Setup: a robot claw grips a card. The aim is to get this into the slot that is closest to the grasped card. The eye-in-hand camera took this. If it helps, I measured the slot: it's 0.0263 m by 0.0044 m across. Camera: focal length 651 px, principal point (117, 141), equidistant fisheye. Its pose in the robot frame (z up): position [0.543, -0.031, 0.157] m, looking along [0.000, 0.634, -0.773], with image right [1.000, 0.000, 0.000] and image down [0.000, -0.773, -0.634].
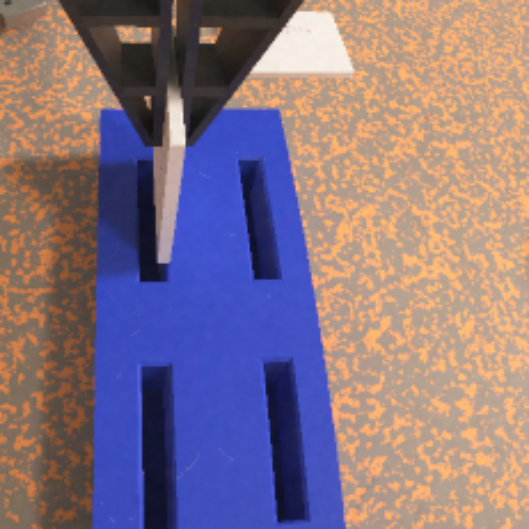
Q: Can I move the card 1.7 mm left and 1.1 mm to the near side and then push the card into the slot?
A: Yes. It's already straight, so go ahead.

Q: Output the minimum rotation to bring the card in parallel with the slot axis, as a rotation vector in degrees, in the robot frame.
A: [0, 0, 0]

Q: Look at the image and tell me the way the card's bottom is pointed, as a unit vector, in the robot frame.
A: [0.00, 0.00, -1.00]

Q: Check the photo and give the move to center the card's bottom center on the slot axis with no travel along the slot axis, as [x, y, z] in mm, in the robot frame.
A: [-1.8, -0.9, 0.0]

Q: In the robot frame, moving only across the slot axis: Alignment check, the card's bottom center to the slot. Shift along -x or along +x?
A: -x
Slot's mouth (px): (150, 215)
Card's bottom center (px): (160, 205)
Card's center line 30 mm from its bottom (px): (171, 88)
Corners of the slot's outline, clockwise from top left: (136, 158), (159, 158), (165, 279), (139, 280)
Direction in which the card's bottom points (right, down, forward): [0.00, 0.63, 0.77]
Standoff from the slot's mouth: 1.9 mm
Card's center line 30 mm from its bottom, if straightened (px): (171, 88)
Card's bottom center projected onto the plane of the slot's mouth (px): (160, 211)
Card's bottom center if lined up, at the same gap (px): (150, 209)
